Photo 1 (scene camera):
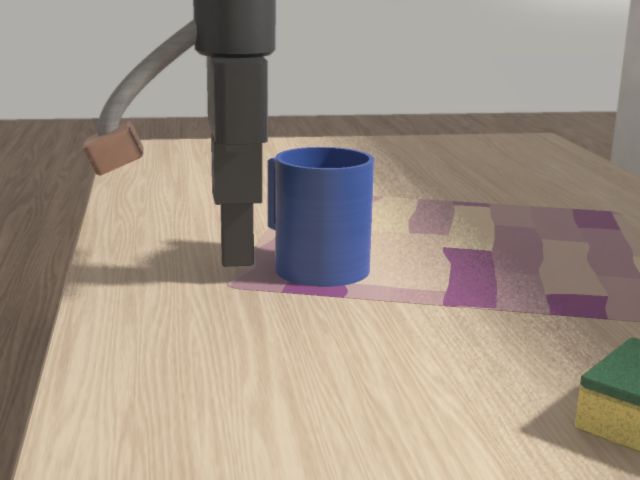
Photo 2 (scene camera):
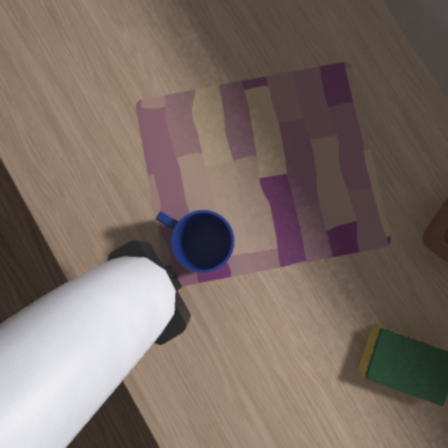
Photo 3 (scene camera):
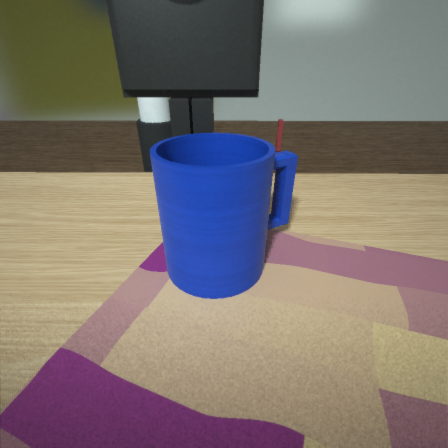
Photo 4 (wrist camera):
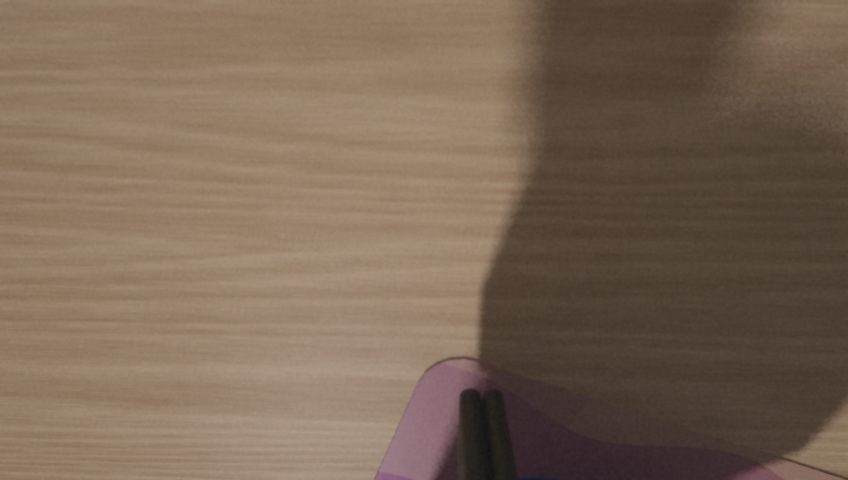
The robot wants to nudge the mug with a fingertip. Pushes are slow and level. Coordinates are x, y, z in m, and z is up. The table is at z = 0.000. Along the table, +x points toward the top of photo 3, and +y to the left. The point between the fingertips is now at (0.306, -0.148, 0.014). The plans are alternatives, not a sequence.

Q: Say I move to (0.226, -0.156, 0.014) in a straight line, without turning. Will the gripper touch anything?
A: Yes.

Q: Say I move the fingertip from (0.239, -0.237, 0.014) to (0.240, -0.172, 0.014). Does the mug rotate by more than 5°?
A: No

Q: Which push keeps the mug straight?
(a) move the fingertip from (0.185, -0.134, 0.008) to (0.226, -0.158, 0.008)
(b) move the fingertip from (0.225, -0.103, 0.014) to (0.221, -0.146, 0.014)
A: (a)
